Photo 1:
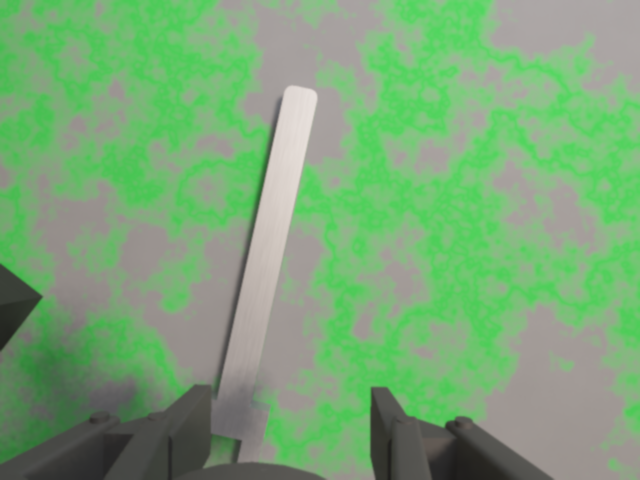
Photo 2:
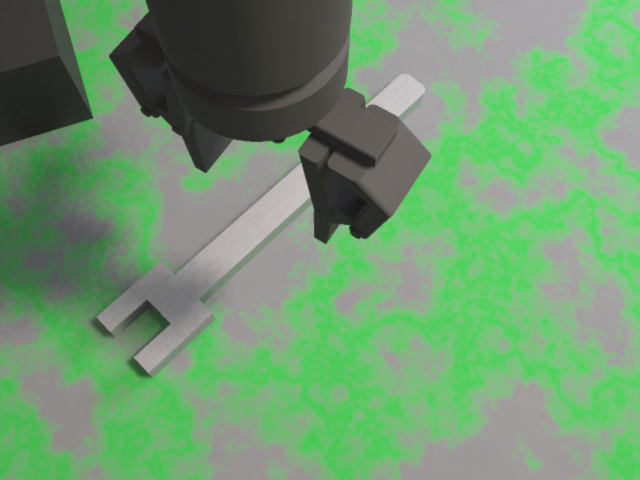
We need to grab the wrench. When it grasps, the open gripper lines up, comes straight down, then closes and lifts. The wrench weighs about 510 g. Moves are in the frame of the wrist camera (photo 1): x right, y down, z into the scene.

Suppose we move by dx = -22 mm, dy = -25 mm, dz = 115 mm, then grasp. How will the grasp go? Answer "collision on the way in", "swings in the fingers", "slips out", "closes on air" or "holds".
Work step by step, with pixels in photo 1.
Open fingertips: (224, 298) and (311, 299)
Their height above the table: 5 mm
Way in: clear.
The fingers overlap it by 7 mm from their tips.
Width at the pads: 23 mm
Once gripped, the pads press on it about 5° from head-on.
Weight: about 510 g
Center of mass: (257, 299), 1 mm horizontally from the middle of where it's gripped
The pads can hold that.
Answer: holds
